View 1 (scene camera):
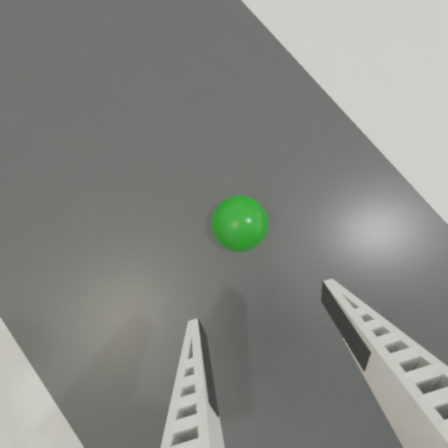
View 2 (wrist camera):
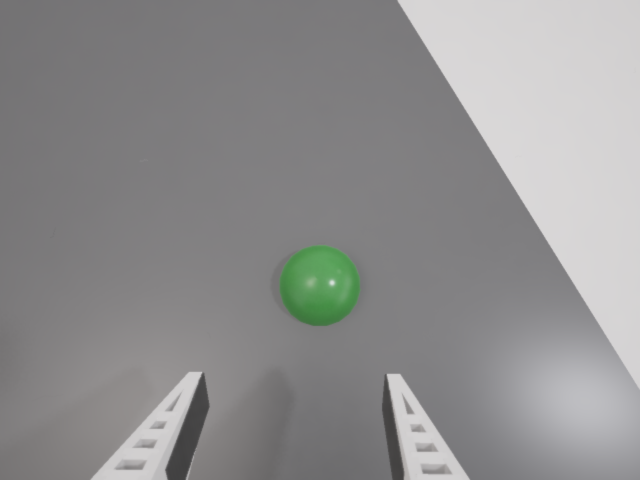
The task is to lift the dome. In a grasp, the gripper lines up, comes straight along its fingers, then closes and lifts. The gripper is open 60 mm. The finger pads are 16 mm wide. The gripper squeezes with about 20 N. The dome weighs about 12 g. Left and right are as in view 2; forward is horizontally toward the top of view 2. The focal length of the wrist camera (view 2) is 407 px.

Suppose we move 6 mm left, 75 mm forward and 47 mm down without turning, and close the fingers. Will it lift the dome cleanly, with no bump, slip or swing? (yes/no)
no

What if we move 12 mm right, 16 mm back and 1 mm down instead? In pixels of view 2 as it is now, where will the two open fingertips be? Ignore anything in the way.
(238, 440) and (420, 442)

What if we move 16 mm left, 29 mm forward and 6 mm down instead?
(176, 306) and (333, 307)
